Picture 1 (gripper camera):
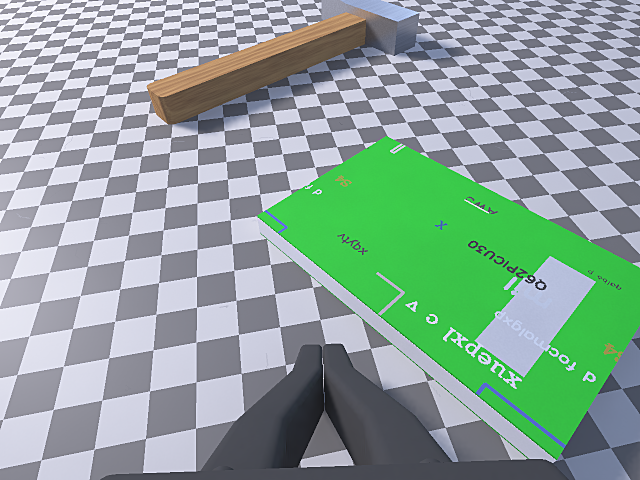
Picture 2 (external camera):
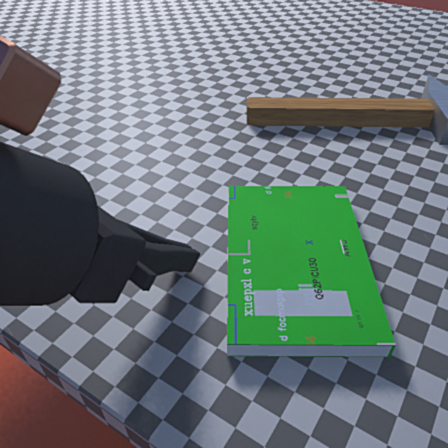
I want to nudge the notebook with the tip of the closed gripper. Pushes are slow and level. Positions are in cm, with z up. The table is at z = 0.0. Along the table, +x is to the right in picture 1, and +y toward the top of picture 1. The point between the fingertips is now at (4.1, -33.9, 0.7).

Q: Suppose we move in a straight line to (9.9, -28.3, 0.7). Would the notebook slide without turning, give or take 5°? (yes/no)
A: yes
